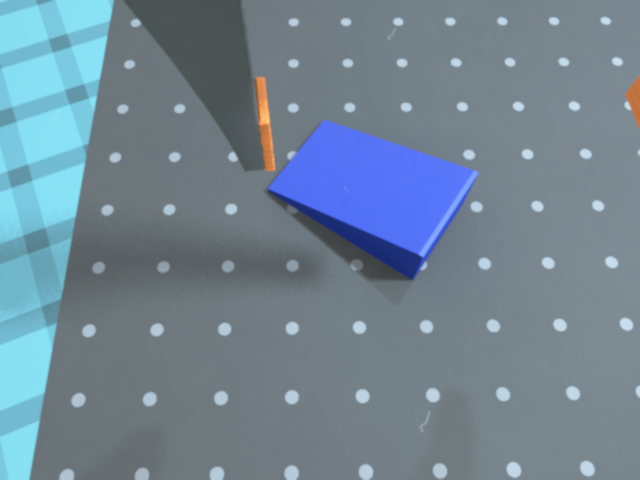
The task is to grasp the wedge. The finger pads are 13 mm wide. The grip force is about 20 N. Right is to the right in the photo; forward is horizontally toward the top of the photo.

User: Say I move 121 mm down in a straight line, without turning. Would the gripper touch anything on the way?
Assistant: Yes
